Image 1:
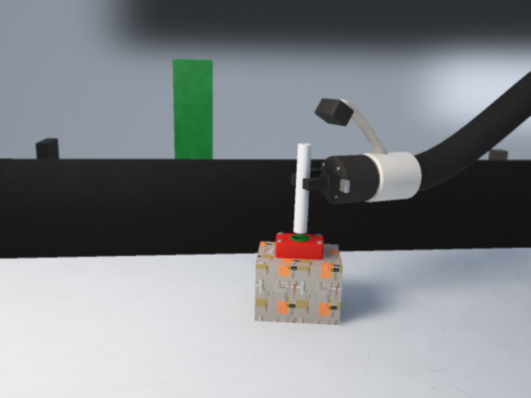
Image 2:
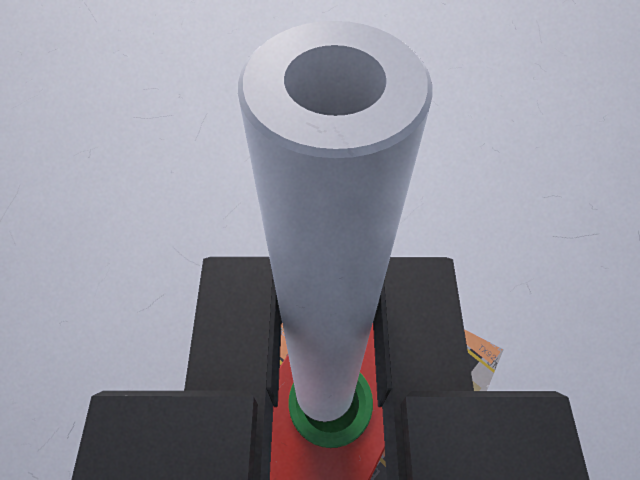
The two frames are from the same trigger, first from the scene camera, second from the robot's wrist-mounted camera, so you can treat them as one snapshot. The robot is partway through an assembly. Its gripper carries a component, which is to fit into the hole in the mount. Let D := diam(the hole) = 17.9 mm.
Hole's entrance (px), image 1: (299, 237)
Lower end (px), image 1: (300, 231)
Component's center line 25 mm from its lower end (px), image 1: (301, 213)
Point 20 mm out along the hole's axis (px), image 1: (300, 222)
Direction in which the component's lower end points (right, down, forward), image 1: [-0.04, 0.97, 0.23]
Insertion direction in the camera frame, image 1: [-0.02, 0.97, 0.24]
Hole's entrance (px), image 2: (330, 401)
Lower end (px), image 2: (324, 391)
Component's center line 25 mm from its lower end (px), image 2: (325, 367)
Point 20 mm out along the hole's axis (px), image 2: (331, 384)
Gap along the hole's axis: 8 mm
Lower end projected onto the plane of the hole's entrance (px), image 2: (324, 398)
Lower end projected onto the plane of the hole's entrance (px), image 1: (299, 237)

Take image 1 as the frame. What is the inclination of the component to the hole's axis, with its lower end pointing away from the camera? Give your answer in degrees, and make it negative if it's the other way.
-1

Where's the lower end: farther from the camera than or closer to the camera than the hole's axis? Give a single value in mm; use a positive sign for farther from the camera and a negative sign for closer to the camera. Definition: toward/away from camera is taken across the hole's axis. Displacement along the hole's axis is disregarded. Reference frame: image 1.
-2

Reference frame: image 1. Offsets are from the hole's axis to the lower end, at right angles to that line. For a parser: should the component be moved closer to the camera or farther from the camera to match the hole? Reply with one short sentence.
It should be moved farther from the camera.

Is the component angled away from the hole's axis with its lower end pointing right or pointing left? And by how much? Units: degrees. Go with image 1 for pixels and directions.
1° left

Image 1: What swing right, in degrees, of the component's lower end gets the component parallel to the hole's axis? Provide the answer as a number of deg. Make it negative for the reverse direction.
1

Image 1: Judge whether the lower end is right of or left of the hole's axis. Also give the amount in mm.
0 mm

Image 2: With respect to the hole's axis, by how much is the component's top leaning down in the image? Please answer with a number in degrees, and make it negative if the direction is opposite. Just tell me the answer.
1
